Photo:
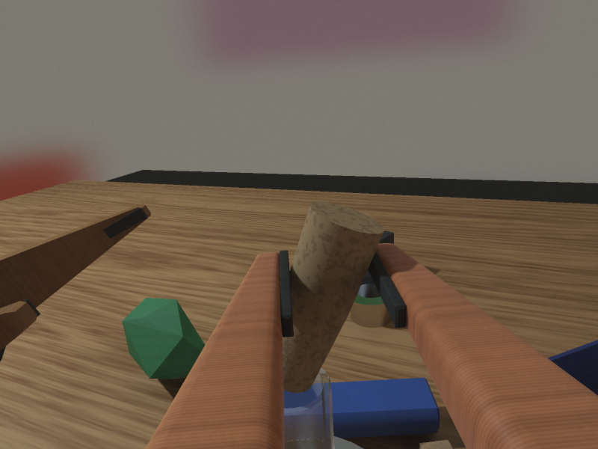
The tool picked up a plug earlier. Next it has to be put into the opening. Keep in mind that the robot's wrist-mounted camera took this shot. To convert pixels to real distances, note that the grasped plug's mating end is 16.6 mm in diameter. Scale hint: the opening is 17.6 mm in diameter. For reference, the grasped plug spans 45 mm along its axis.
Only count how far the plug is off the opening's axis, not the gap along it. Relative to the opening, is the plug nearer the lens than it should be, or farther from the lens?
Nearer
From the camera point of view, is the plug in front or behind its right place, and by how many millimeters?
In front, 1.2 mm
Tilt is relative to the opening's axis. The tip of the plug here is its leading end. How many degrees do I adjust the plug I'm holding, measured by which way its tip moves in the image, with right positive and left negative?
21.2°
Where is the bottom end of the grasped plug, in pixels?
(289, 374)
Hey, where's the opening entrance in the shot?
(290, 384)
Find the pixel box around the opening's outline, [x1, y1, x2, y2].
[257, 363, 323, 408]
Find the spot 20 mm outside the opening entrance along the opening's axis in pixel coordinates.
(284, 317)
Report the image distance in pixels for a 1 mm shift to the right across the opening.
3.8
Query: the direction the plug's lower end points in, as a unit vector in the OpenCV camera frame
[-0.30, 0.91, 0.30]
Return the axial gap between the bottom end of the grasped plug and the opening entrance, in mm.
3.8
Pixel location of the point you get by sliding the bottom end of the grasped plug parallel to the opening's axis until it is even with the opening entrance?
(290, 387)
